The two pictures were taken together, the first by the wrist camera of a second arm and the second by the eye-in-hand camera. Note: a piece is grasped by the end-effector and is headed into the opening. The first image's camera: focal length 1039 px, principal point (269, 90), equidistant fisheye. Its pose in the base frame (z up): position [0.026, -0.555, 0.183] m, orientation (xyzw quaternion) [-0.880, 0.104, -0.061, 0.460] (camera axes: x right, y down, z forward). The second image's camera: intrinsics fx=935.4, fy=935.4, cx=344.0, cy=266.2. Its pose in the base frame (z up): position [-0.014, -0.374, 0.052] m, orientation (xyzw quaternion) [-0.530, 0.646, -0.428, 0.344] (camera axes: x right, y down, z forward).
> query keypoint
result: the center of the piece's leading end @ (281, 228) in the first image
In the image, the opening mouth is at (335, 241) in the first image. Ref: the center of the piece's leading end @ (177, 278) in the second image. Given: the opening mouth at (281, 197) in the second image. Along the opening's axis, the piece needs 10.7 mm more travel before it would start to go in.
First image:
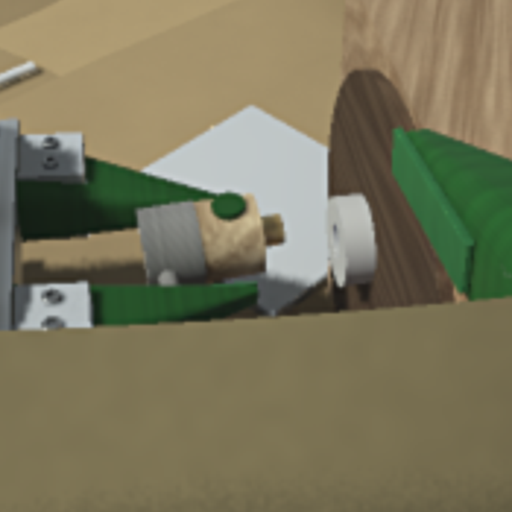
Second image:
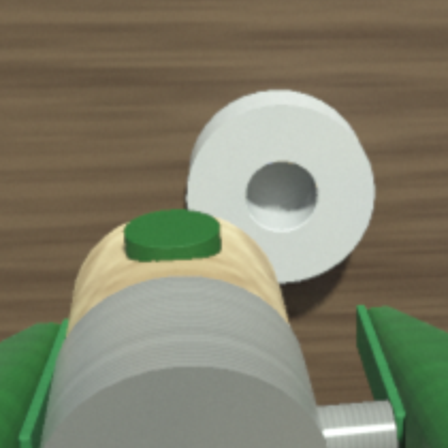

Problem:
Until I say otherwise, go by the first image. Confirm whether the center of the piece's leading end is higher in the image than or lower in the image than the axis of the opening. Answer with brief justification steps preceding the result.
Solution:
Tip at (281, 228), opening at (335, 241)
Gap along the axis ≈ 10.7 mm
Pushed straight in, it lands at (324, 224)
Its miss has a component of 18.7 px up in the image
Scale that way ≈ 4.16 px/mm
Offset = 18.7 / 4.16 = 4.5 mm
Final answer: higher

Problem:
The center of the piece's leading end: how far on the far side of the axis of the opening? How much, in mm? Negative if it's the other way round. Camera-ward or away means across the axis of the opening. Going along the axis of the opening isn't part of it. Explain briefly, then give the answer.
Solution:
The first image: tip at (281, 228), opening at (335, 241)
The second image: tip at (177, 278), opening at (281, 197)
Let g be the gap along the axis, d the offset away from the first image's camera, and s the offset downward in the first image
s ≈ -4.5 mm
In the first image it looks 12.7 mm out along the axis: 0.98 g + 0.19 d = 12.7
In the second image it looks -12.1 mm across the axis (right is positive): -0.83 d + 0.56 s = -12.1
Solving: g = 10.7 mm, d = 11.5 mm
Final answer: 11.5

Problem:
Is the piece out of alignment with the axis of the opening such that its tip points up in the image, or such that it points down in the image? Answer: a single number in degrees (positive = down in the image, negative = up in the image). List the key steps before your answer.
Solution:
Tip at (281, 228)
30 mm back along its center line: (160, 249)
If it were straight, that would be at (158, 241)
The difference has a component of 8.2 px down in the image
At about 4.15 px/mm, that's 8.2 / 4.15 = 2.0 mm
Its rear end leans asin(2.0 / 30) = 4° that way, so its tip points up in the image
Final answer: -4
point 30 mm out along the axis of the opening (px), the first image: (208, 255)
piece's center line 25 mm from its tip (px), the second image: (183, 418)
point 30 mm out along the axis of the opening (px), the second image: (305, 315)
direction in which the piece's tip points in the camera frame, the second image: [-0.18, -0.43, 0.89]
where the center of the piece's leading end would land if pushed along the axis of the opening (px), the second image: (180, 239)

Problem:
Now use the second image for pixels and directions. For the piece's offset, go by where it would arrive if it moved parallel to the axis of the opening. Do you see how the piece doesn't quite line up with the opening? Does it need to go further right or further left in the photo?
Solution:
It needs to go further right.
